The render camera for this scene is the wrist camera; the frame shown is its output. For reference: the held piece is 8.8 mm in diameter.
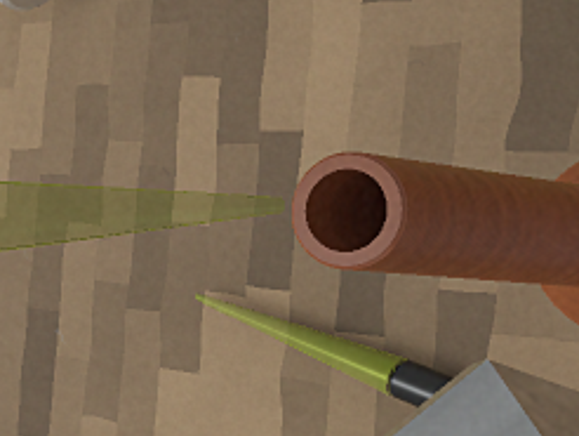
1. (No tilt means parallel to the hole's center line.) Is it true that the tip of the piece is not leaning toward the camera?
No
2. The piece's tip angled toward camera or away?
toward
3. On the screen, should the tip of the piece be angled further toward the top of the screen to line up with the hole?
No
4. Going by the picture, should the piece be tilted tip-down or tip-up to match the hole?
tip-down
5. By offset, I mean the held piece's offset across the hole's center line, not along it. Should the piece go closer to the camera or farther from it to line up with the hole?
Farther
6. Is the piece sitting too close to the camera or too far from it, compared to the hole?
Too close
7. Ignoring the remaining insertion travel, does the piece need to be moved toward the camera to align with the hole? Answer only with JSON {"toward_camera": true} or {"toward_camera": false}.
{"toward_camera": false}
